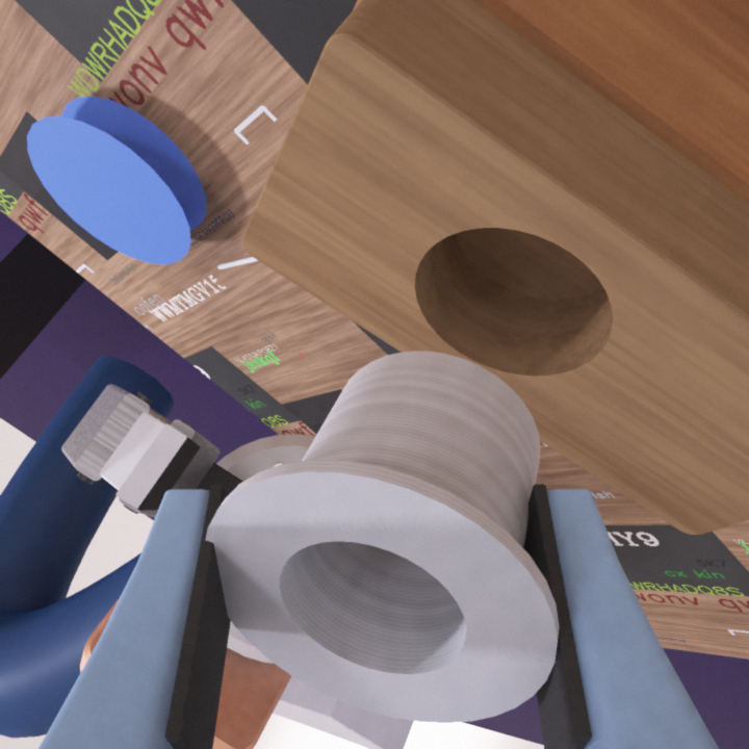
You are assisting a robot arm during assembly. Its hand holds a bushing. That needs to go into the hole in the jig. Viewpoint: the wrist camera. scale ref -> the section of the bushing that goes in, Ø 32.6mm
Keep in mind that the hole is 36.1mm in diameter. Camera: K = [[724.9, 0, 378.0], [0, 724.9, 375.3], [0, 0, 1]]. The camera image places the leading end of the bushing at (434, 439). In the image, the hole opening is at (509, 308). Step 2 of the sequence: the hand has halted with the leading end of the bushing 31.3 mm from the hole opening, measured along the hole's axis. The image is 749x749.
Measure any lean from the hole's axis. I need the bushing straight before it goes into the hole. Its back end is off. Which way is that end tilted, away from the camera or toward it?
Toward the camera.
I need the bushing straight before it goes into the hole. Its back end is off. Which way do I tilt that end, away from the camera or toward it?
Away from the camera.
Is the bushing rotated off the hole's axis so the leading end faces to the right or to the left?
left
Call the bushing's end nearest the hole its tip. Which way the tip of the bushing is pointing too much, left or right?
It points too much to the left.
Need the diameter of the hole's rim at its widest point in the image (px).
203
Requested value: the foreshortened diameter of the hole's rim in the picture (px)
139
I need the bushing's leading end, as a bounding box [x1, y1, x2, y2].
[337, 351, 540, 516]
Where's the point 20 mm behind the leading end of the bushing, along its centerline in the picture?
(399, 531)
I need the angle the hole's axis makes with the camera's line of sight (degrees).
47
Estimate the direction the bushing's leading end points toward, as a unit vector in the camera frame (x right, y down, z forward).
[0.29, -0.55, 0.78]
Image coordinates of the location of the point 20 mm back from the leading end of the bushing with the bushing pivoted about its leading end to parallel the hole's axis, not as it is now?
(387, 551)
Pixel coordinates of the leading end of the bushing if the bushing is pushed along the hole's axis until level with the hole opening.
(491, 302)
